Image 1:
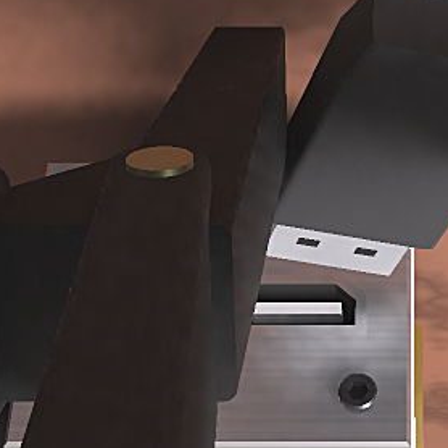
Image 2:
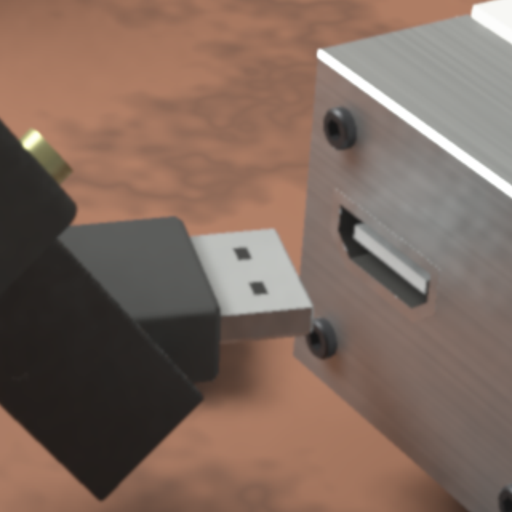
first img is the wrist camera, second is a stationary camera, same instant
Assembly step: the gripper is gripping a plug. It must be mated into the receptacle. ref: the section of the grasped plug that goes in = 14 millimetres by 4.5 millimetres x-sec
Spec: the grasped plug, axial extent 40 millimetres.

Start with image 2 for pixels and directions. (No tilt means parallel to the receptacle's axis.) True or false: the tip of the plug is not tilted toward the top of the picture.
True
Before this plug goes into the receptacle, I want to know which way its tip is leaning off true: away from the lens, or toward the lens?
Toward the lens
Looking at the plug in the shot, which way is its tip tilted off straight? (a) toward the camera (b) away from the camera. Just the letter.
a
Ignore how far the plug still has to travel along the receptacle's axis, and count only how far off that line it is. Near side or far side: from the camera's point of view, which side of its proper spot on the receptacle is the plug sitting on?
Far side
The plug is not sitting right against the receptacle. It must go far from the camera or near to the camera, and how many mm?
Near to the camera, by 5.2 mm.
